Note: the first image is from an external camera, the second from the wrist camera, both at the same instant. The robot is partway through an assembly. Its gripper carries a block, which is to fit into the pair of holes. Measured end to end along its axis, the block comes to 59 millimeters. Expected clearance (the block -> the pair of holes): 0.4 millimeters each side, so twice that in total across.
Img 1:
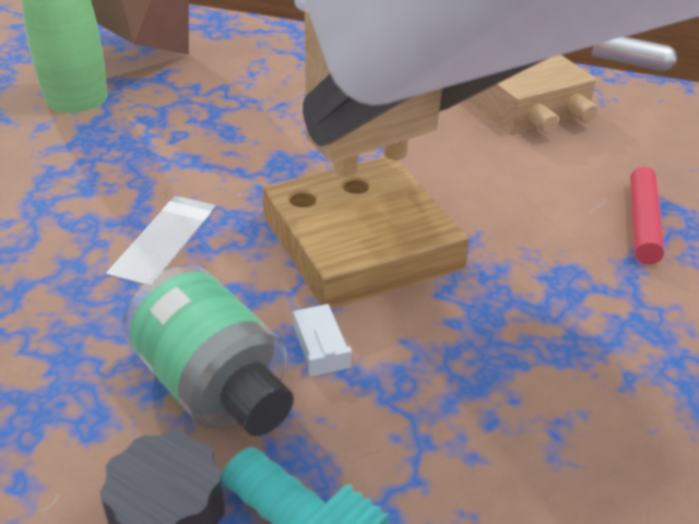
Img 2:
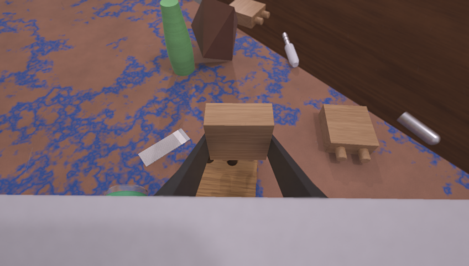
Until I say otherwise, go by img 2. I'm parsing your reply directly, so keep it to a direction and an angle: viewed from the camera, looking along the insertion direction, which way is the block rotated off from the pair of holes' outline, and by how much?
counterclockwise 6°

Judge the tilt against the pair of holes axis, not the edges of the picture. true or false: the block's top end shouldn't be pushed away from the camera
false

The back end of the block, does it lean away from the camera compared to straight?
No

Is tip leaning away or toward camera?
away

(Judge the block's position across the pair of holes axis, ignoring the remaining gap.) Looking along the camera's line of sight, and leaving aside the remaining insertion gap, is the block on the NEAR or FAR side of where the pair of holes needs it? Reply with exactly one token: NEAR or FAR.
NEAR

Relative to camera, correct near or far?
Far

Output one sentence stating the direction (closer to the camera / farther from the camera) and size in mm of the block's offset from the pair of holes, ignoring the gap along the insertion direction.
The block is 3 mm closer to the camera.

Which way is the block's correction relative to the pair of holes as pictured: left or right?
Left
